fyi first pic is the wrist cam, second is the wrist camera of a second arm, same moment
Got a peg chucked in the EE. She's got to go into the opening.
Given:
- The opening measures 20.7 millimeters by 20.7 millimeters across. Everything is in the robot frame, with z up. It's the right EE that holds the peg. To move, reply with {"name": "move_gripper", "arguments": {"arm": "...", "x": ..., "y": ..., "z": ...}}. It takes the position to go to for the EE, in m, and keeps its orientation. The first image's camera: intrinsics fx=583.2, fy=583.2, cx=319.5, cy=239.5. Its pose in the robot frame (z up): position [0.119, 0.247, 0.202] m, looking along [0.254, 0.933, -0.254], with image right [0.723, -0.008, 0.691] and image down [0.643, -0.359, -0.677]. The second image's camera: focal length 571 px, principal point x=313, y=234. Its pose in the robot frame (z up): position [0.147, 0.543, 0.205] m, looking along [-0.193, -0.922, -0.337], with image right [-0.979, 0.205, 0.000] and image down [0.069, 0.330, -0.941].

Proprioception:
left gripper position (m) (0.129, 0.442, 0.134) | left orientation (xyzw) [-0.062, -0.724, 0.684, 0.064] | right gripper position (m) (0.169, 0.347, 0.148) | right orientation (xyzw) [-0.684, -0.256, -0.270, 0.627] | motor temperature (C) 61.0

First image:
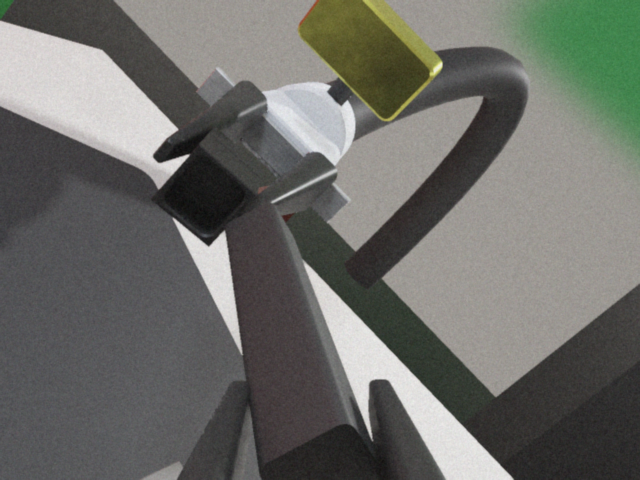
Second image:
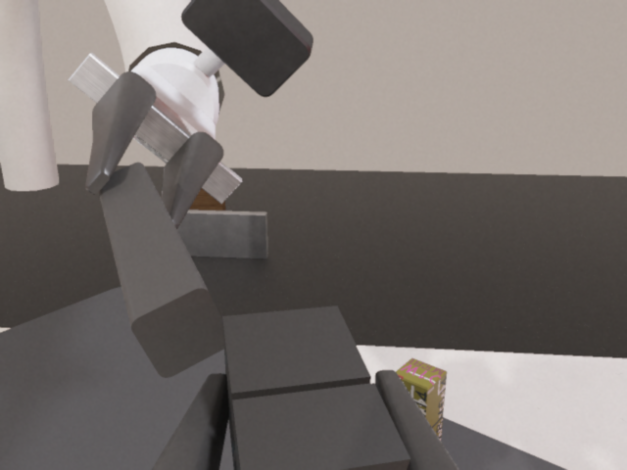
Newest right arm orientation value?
[-0.684, -0.256, -0.270, 0.627]
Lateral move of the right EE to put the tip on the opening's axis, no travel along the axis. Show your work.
Now at (0.169, 0.347, 0.148)
Move by (-0.021, 0.000, -0.005)
x: 0.169 - 0.021 = 0.148
y: 0.347 + 0.000 = 0.347
z: 0.148 - 0.005 = 0.143
=> {"name": "move_gripper", "arguments": {"arm": "right", "x": 0.148, "y": 0.347, "z": 0.143}}
